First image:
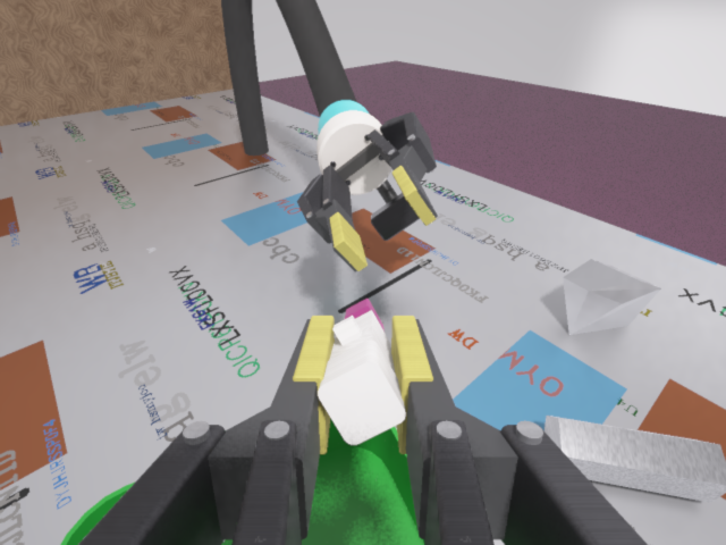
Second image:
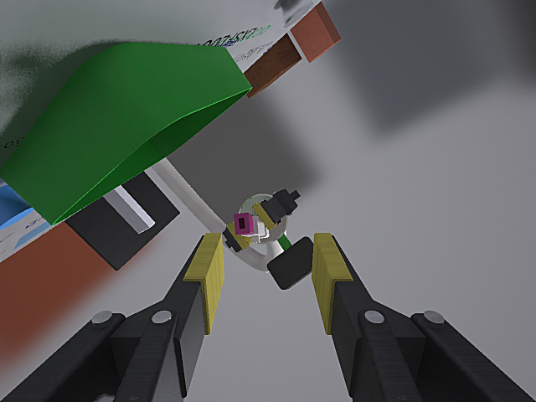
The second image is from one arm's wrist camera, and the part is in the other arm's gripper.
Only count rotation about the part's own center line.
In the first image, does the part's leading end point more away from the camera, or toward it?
Away
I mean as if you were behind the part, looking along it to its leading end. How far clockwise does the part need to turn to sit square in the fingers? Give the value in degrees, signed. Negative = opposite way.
29
